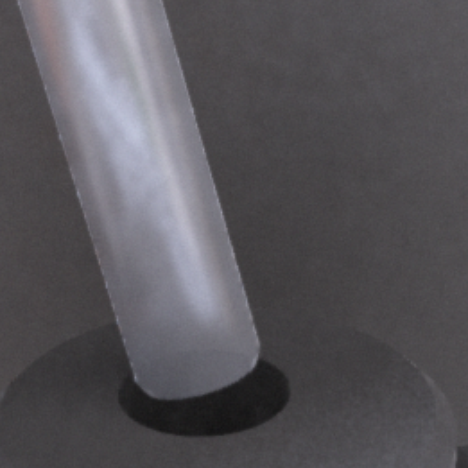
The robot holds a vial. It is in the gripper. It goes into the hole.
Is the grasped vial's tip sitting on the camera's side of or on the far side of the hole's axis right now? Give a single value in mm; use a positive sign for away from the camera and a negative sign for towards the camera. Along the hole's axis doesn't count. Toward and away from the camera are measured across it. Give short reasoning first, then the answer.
Tip at [200, 373], hole at [204, 391]
Gap along the axis ≈ 1.4 mm
Pushed straight in, it lands at [201, 388]
Its miss has a component of 2.7 px away from the camera
Scale that way ≈ 6.14 px/mm
Offset = 2.7 / 6.14 = 0.4 mm
Final answer: 0.4
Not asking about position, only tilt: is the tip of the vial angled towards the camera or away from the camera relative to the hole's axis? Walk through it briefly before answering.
If it were straight, the vial would be seen about 61° from end-on
It's seen about 70° from end-on
Its rear end leans 70 - 61 = 9° away from the camera, so its tip points towards the camera
Final answer: towards
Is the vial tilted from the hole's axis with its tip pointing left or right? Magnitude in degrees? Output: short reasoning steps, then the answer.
Tip at [200, 373]
20 mm back along its center line: [131, 140]
If it were straight, that would be at [190, 141]
The difference has a component of 59.9 px left
At about 13.04 px/mm, that's 59.9 / 13.04 = 4.6 mm
Its rear end leans asin(4.6 / 20) = 13° that way, so its tip points right
Final answer: right, 13°
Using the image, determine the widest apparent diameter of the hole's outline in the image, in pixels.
172 px
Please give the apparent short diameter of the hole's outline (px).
86 px
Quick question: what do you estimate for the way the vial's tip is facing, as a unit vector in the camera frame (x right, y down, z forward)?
[0.27, 0.93, 0.25]
